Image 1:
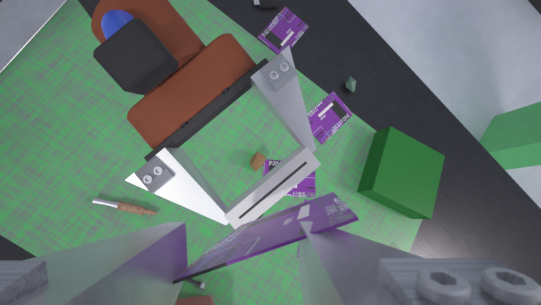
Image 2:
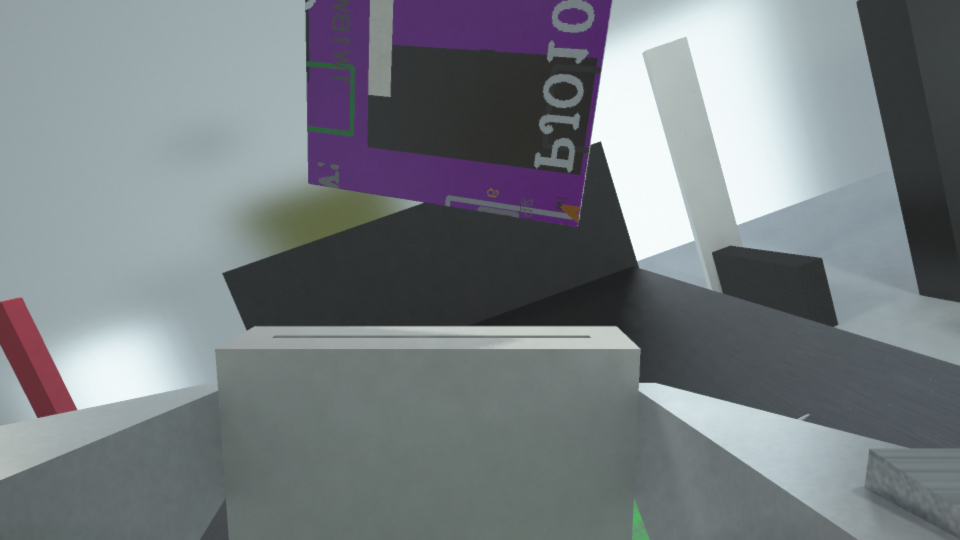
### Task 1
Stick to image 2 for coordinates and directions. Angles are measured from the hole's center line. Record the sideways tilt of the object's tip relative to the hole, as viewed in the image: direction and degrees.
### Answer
Left, 4°
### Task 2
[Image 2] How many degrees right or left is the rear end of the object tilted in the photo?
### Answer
4° right.
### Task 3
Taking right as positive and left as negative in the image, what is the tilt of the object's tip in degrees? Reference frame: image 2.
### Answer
-4°
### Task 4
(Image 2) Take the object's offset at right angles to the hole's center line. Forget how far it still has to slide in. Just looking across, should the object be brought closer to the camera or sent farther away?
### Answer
closer
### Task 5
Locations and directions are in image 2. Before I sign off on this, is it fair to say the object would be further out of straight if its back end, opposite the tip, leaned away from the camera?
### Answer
No
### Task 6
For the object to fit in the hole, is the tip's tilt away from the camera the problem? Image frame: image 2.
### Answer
Yes
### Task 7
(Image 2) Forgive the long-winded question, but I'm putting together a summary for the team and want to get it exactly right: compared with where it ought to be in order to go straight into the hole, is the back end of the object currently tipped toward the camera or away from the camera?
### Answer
Toward
